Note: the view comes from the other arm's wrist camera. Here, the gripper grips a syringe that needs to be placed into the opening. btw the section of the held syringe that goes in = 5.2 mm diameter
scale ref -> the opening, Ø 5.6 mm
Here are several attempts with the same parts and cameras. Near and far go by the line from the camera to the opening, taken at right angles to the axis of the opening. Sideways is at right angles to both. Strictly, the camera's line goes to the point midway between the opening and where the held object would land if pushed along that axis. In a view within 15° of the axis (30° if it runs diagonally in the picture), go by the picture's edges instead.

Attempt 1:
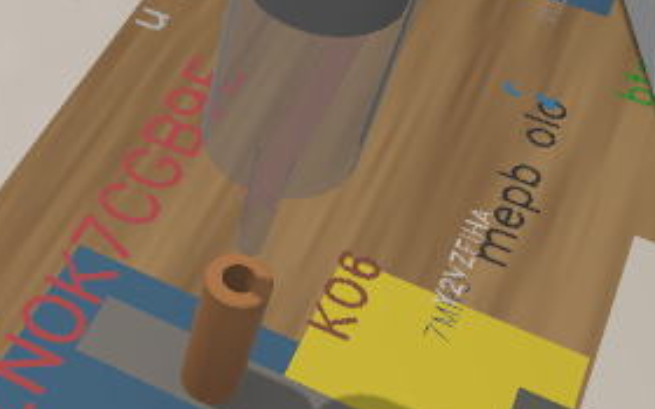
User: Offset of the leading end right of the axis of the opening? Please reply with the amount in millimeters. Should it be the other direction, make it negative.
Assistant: 0.0

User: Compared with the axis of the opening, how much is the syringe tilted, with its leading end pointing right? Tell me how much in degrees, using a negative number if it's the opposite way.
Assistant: 0
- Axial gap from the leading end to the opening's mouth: 8.3 mm

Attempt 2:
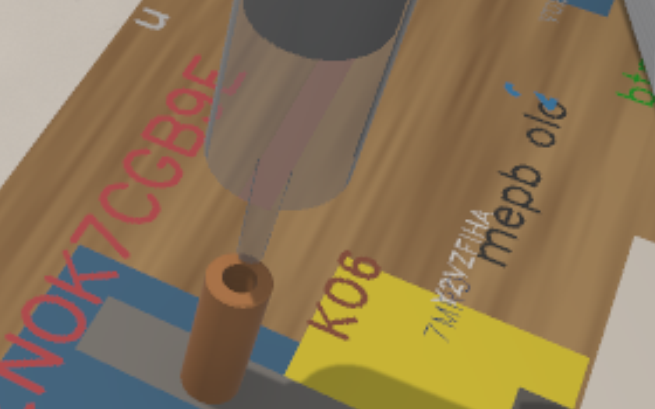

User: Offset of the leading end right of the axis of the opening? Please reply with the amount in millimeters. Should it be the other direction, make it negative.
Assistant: +0.4

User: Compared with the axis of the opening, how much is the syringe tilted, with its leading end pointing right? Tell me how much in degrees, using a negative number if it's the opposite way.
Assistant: 0
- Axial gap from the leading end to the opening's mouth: 1.0 mm

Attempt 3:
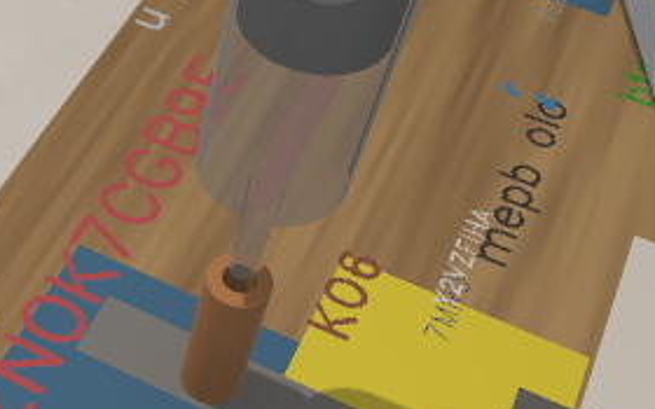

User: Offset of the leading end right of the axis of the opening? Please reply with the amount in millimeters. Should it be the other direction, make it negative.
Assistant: 0.0

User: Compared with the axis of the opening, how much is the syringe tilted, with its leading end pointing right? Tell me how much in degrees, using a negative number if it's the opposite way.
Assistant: 0
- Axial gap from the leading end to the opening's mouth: 2.5 mm

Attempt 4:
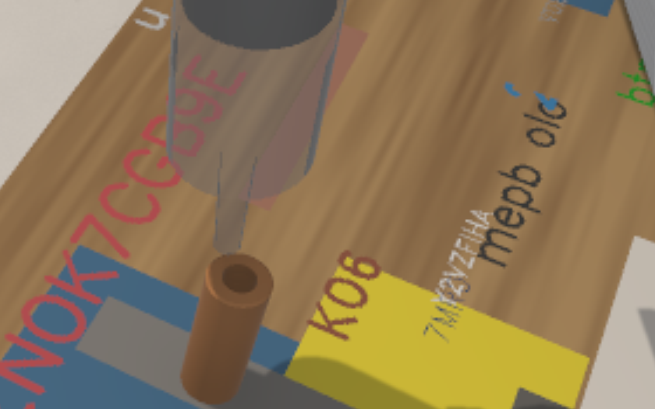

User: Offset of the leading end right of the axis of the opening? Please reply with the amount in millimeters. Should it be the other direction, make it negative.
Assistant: -3.3

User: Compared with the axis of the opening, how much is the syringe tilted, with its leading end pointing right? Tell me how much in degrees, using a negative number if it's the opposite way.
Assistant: +5
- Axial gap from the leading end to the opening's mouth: 1.3 mm

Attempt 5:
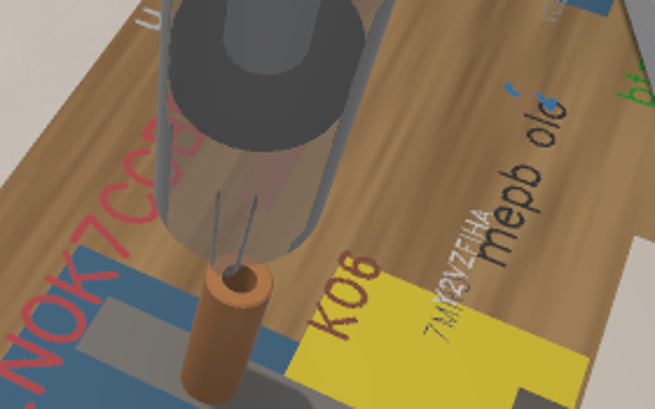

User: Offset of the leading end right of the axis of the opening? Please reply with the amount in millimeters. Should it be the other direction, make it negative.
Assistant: -2.7

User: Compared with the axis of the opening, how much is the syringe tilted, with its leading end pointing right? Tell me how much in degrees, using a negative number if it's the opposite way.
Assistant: +2
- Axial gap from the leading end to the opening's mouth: 13.6 mm

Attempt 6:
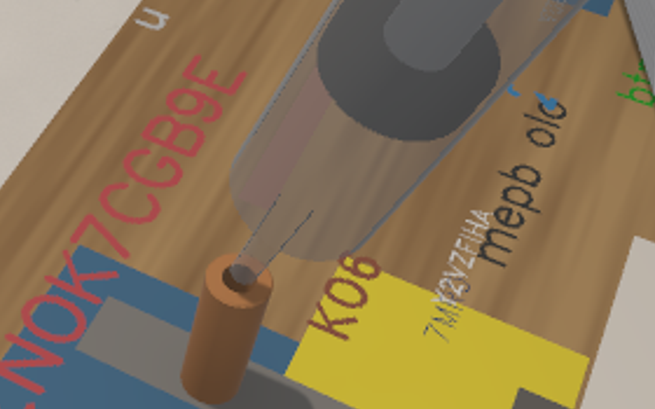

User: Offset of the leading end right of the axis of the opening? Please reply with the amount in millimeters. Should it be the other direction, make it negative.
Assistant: +0.3

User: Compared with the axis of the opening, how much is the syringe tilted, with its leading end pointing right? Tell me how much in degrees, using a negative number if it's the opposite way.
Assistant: -11
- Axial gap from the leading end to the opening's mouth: 3.4 mm

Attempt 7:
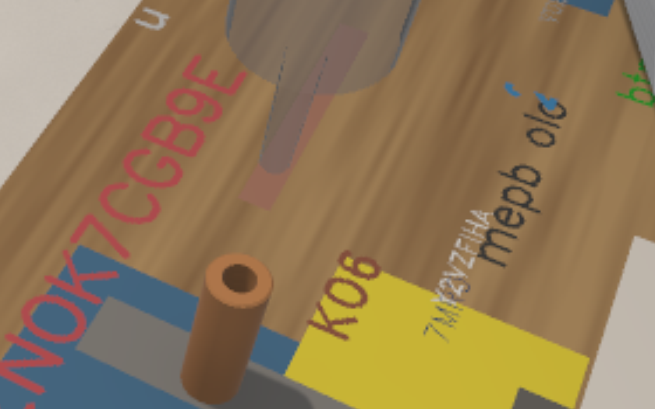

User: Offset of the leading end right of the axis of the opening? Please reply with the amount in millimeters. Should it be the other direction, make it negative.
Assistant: 0.0

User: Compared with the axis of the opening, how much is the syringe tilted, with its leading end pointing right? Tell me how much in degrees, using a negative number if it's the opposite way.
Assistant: 0
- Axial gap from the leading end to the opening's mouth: 27.3 mm

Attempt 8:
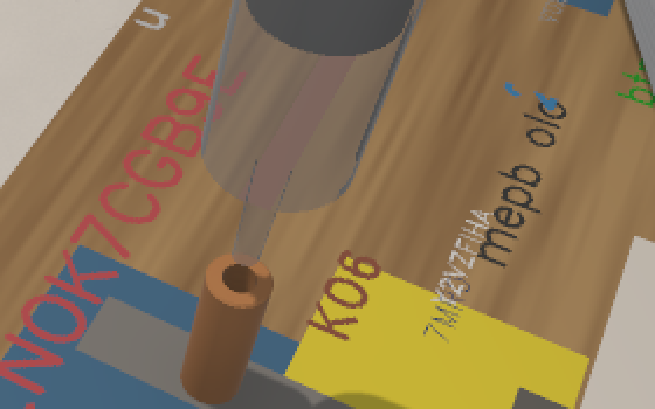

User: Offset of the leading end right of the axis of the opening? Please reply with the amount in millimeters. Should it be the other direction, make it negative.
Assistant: -0.1

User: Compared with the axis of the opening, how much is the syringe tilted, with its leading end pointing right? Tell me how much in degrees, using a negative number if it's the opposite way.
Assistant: -1
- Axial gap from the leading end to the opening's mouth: 5.9 mm
